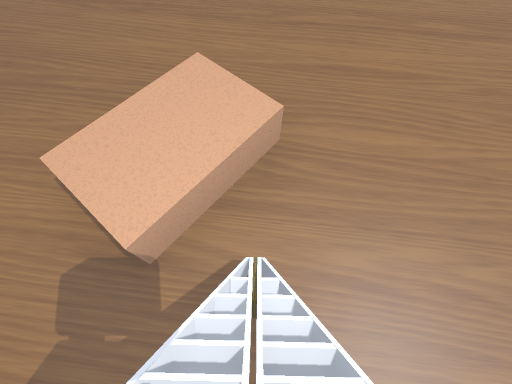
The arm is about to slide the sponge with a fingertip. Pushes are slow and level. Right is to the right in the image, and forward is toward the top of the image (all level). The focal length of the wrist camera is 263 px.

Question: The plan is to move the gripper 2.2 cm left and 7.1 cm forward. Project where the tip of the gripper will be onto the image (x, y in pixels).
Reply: (217, 140)

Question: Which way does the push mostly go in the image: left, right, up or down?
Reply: up

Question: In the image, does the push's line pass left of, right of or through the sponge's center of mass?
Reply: Right of it

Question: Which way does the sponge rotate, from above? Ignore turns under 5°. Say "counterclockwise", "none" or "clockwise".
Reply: counterclockwise
